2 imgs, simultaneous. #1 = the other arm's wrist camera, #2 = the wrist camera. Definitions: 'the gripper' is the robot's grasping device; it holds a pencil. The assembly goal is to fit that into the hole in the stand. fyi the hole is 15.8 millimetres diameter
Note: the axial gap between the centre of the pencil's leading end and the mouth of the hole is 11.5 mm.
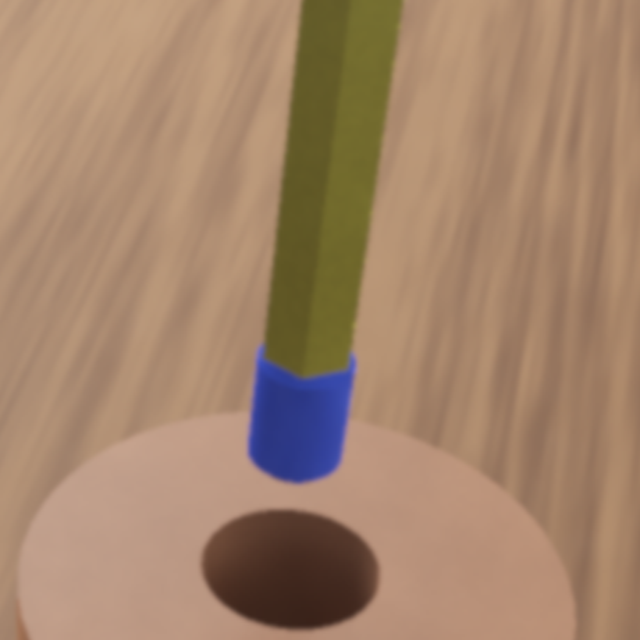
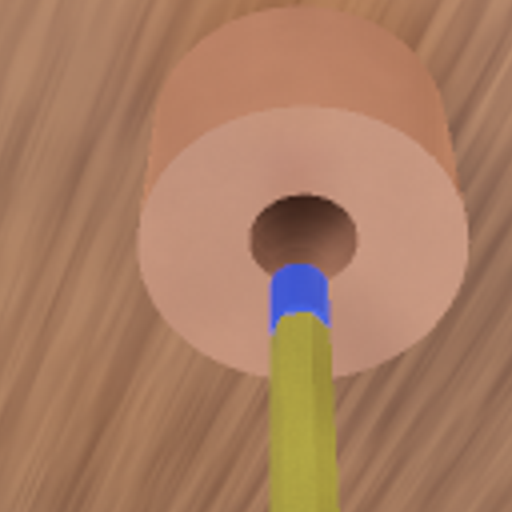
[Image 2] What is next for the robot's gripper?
It's lined up and straight, so slide it straight in.
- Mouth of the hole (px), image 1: (290, 567)
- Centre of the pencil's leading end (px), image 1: (293, 460)
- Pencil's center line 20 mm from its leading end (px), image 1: (319, 257)
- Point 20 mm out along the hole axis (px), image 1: (315, 383)
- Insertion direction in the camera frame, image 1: [-0.05, 0.70, 0.71]
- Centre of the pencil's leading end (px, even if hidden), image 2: (299, 283)
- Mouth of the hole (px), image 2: (303, 240)
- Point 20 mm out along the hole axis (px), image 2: (306, 324)
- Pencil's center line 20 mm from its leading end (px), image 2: (301, 375)
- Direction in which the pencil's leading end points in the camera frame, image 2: [0.01, -0.57, 0.82]
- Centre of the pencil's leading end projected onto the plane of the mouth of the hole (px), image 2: (298, 236)
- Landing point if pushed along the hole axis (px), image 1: (280, 563)
